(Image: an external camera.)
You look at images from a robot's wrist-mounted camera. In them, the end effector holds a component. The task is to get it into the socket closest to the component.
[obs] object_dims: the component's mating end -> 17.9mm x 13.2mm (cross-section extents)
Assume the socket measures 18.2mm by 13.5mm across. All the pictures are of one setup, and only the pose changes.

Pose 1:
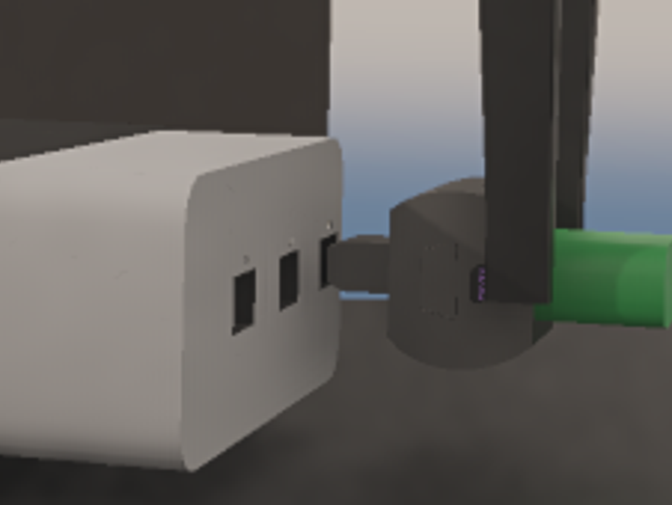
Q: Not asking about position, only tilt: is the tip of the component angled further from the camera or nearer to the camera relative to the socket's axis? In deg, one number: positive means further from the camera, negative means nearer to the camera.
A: 0
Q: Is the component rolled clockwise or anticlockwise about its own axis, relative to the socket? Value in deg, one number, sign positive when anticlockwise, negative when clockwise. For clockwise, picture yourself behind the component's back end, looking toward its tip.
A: 0
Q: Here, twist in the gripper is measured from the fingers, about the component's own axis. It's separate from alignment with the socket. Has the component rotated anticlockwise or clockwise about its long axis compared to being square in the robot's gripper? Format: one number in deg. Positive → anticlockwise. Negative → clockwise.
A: 0
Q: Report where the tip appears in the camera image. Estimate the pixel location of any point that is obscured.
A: (333, 261)

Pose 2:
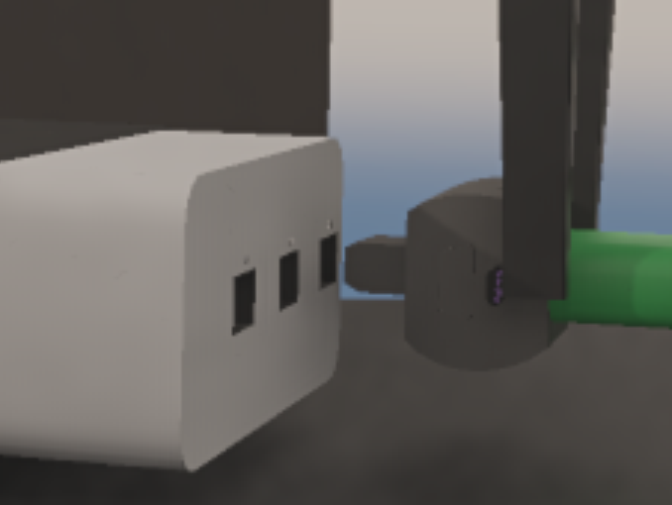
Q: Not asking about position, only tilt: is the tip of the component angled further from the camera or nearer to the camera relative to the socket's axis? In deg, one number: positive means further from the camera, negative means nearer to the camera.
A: 0
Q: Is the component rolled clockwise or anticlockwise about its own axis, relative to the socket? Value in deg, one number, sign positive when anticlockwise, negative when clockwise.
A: 1
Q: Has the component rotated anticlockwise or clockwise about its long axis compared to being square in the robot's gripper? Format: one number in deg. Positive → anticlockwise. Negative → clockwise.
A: 4
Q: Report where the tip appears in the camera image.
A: (349, 262)

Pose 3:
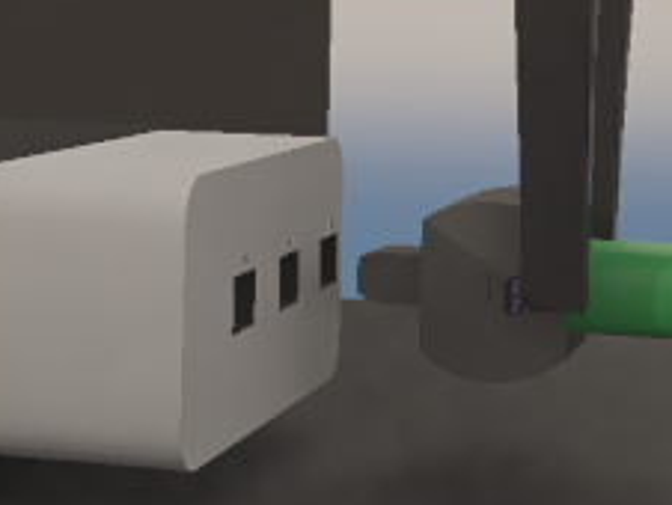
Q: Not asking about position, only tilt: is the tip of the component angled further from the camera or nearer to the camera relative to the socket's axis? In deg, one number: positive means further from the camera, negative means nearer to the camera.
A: 0
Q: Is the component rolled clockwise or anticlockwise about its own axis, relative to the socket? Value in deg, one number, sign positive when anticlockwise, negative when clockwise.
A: 0
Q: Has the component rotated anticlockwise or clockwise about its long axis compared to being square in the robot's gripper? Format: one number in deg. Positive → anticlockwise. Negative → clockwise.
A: 1
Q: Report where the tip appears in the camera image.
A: (363, 272)

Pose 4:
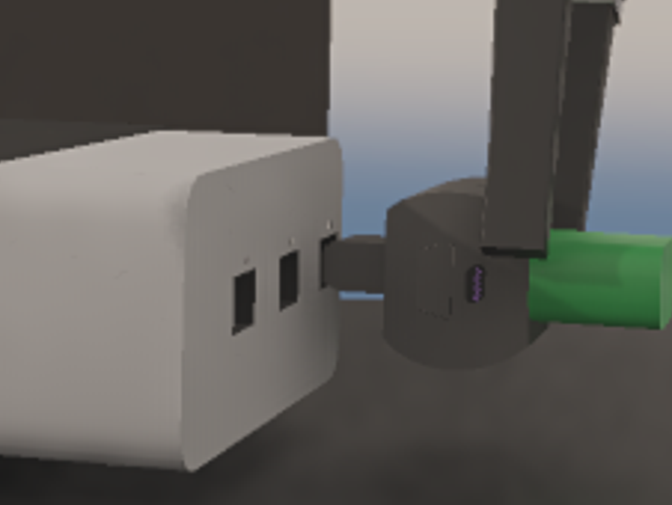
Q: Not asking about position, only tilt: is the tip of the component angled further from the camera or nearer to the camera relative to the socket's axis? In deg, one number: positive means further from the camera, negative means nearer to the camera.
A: 0
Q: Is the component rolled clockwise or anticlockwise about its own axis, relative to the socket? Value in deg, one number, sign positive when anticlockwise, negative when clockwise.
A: 0
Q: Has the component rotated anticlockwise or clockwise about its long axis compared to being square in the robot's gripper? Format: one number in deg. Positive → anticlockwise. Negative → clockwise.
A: 24
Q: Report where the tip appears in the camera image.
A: (328, 261)

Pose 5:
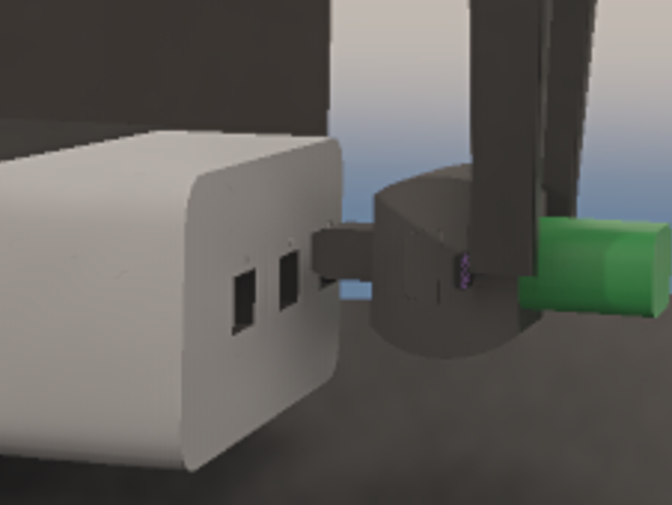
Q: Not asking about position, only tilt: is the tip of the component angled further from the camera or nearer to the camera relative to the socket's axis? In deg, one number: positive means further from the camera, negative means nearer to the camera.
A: 1
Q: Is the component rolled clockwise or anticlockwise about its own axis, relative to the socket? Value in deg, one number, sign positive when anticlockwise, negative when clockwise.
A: 0
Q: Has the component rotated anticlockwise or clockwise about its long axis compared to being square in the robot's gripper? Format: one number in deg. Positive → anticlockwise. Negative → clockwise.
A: 7
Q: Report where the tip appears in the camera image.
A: (317, 248)

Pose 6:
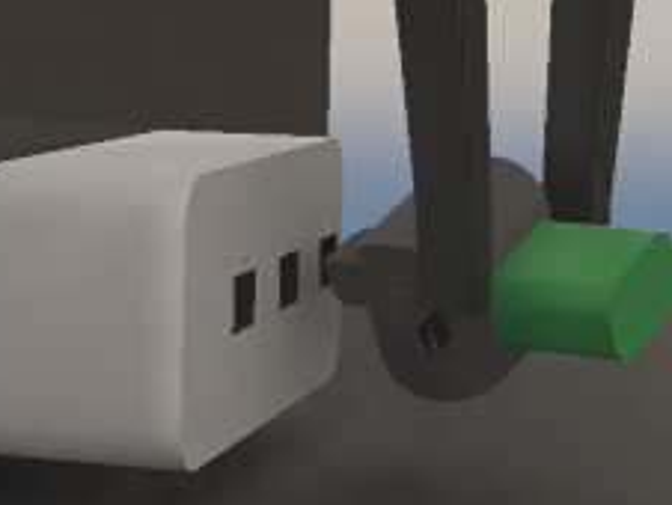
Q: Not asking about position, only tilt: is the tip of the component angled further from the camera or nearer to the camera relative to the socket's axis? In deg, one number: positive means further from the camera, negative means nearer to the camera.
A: 21
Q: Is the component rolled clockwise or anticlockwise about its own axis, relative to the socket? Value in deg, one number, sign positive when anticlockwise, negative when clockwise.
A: 25
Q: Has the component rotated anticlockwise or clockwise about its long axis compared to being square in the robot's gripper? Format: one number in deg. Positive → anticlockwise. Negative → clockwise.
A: 25
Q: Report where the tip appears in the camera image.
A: (340, 263)

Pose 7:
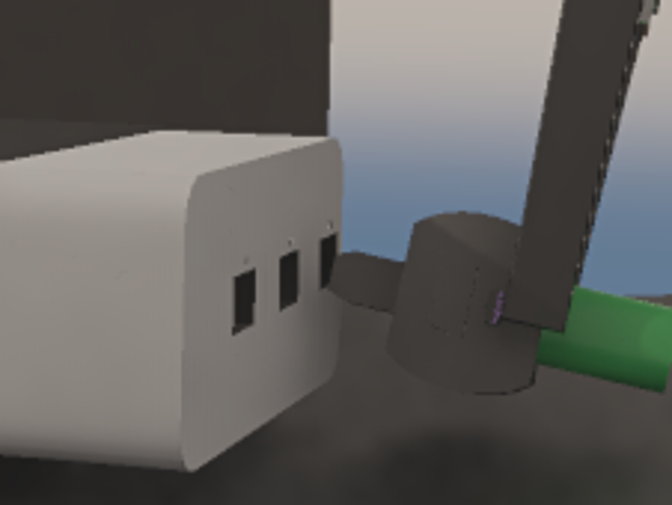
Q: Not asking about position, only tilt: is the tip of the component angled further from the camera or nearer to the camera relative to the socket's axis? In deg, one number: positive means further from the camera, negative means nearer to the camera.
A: -7
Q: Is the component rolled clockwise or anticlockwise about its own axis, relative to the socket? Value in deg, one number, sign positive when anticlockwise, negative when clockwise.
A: -11
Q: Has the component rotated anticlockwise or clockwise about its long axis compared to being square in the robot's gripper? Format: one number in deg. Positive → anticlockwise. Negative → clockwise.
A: 3
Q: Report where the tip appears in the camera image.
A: (334, 273)

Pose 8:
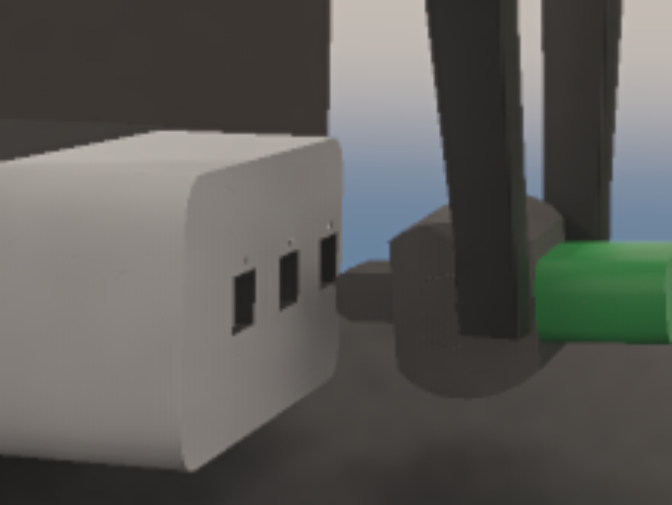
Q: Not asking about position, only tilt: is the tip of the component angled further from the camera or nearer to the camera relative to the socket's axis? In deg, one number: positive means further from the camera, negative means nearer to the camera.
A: 5
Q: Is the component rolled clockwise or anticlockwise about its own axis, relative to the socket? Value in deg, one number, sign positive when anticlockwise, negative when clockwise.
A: 5
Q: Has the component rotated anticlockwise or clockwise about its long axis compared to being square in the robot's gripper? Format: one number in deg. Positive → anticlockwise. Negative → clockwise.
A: 0
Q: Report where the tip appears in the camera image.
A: (343, 290)
